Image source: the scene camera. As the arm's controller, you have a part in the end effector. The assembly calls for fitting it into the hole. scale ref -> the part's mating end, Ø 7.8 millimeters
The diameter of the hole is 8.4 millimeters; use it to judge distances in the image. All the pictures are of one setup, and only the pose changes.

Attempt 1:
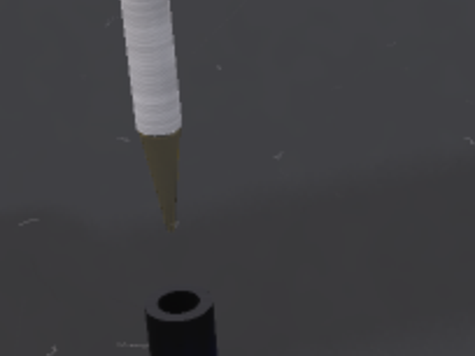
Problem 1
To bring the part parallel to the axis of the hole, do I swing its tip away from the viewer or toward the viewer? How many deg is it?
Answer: toward, 3 degrees

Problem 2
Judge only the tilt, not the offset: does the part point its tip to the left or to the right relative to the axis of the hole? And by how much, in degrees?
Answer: right, 1 degree
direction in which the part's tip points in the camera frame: [0.02, 0.85, 0.53]

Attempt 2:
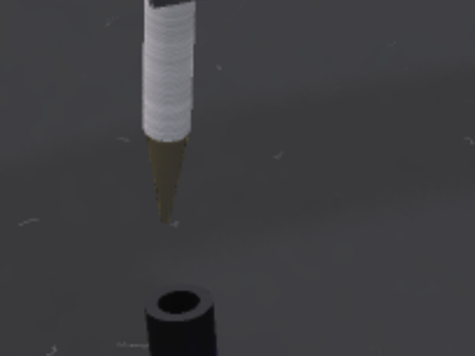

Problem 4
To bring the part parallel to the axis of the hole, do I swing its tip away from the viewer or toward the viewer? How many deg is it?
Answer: toward, 14 degrees

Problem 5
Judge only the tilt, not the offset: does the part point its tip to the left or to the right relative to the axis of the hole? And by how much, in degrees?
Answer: left, 5 degrees
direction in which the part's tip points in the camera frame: [-0.11, 0.74, 0.67]

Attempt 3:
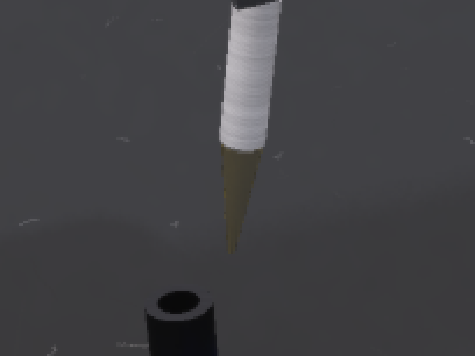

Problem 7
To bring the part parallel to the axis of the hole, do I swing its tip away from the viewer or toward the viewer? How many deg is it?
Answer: away, 3 degrees

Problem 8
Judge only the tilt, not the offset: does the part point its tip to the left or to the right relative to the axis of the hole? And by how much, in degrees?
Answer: left, 9 degrees
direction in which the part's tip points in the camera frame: [-0.13, 0.90, 0.42]

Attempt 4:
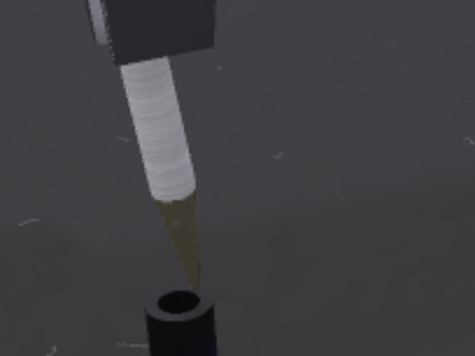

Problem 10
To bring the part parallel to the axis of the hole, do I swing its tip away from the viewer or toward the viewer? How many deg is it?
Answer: toward, 3 degrees

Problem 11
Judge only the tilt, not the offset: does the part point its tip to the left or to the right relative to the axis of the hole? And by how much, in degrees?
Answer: right, 7 degrees
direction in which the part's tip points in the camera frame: [0.13, 0.83, 0.54]

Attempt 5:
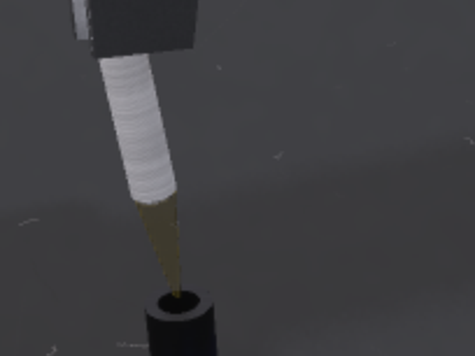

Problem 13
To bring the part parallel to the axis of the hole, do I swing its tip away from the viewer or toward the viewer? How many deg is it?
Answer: away, 1 degree

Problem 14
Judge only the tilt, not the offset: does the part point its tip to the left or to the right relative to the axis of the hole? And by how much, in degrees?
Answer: right, 6 degrees
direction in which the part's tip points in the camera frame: [0.13, 0.87, 0.48]

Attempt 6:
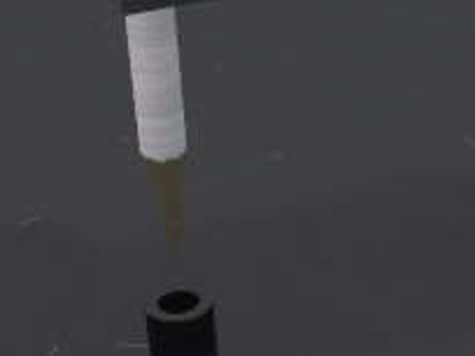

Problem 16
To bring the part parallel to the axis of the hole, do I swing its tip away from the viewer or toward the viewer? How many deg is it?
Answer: 0 degrees

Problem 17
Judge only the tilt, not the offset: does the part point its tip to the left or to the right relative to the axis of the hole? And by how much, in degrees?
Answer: 0 degrees
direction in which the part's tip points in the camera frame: [0.02, 0.87, 0.49]

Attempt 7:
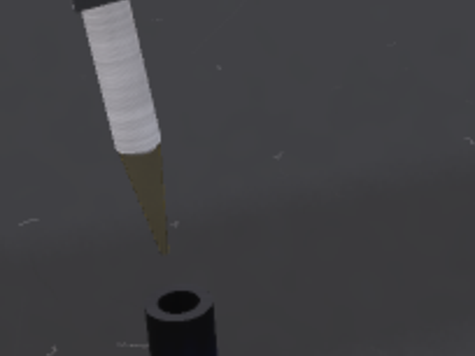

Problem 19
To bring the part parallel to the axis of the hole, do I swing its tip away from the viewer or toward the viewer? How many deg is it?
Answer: away, 3 degrees

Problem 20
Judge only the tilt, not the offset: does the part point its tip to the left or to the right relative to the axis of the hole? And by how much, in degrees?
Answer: right, 7 degrees
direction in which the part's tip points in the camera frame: [0.14, 0.88, 0.45]

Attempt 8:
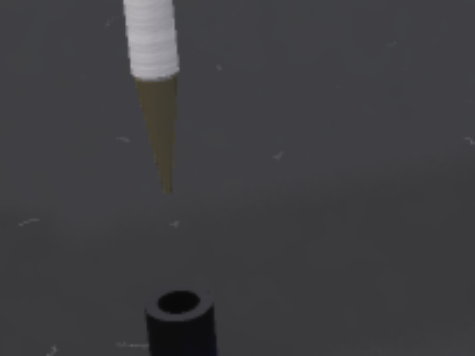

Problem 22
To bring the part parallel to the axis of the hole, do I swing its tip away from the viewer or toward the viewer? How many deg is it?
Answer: away, 8 degrees

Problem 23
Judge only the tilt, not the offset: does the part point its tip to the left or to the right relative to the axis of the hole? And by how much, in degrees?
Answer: 0 degrees
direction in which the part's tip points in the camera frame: [0.05, 0.93, 0.36]
